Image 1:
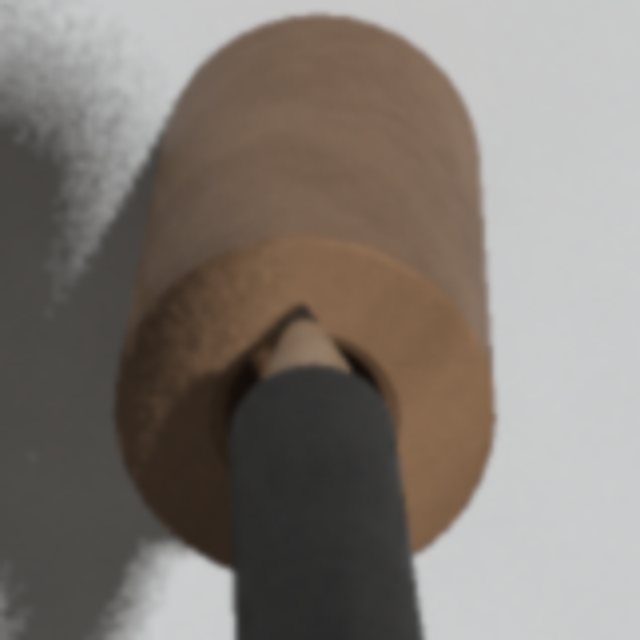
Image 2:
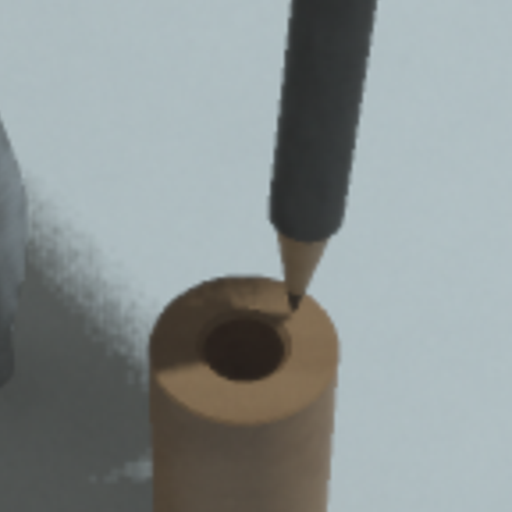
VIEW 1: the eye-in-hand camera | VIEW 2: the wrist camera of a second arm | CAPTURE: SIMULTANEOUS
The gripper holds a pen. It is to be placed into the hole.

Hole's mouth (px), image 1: [304, 420]
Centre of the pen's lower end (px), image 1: [301, 311]
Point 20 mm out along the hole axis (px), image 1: [295, 558]
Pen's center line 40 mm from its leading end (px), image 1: [325, 593]
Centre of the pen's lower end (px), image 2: [293, 309]
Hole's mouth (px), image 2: [244, 345]
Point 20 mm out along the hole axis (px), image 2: [246, 247]
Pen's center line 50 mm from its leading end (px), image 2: [327, 52]
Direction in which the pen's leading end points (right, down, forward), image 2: [-0.11, 0.72, 0.68]
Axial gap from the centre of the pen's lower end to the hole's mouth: 0.0014 m
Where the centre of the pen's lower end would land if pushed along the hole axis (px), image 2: [293, 315]
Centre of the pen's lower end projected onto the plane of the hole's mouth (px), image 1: [302, 303]
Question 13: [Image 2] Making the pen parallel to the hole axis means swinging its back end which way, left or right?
Left
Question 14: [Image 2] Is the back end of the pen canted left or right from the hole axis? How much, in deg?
Right, 2.9 degrees
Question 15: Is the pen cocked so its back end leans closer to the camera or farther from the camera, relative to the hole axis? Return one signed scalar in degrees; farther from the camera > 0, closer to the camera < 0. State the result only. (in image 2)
-2.2
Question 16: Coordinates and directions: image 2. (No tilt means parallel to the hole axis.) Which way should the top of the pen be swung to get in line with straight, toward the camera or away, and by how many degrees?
Away from the camera, 2.2°
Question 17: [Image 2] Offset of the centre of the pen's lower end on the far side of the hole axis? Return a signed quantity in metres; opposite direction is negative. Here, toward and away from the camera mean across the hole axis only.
0.0055
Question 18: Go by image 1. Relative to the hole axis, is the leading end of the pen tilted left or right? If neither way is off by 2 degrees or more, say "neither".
Left
